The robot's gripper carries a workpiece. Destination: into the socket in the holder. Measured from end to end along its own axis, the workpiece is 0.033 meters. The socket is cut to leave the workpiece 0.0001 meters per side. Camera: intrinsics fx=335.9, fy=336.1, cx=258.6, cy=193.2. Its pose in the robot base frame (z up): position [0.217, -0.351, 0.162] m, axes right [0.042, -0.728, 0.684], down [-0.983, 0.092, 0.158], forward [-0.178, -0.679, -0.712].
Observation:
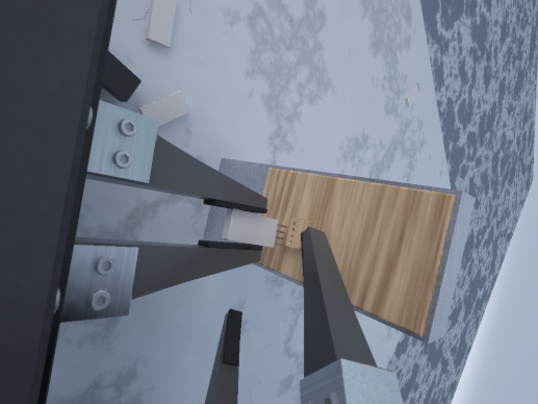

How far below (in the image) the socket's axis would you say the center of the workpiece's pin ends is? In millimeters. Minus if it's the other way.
1.7
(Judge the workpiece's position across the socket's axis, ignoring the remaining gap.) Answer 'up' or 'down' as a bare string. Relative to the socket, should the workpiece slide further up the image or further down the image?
up
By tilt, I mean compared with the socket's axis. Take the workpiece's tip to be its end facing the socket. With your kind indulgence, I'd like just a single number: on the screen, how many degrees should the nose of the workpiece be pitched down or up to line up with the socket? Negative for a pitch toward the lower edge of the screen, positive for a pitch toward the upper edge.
+4°
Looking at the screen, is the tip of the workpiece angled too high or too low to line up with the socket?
Too low
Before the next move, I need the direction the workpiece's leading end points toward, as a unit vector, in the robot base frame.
[-0.32, -0.95, 0.00]
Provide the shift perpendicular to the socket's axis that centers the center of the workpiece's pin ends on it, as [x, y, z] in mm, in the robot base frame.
[2.2, -0.6, 3.1]
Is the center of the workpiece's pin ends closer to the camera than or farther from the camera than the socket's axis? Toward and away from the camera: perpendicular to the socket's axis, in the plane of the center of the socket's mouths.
farther
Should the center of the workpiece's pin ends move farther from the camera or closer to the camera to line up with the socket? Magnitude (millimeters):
3.4 mm closer
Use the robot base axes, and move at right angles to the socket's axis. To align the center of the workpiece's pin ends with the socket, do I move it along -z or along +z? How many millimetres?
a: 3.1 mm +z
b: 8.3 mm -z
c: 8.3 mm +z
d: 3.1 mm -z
a
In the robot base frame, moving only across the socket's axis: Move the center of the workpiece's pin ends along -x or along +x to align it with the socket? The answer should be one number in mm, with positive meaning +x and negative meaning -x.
2.2
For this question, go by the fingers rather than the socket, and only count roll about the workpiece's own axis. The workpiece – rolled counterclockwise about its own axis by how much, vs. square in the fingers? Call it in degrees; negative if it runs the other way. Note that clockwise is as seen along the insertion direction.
0
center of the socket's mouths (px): [292, 232]
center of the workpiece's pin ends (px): [284, 235]
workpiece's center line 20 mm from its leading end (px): [251, 228]
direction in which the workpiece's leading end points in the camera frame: [0.68, 0.22, 0.70]
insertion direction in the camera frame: [0.69, 0.16, 0.70]
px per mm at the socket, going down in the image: 2.4
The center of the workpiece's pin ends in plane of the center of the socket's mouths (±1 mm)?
yes
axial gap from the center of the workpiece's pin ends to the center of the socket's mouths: 0.7 mm
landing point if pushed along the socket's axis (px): [285, 236]
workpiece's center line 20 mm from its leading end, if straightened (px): [250, 232]
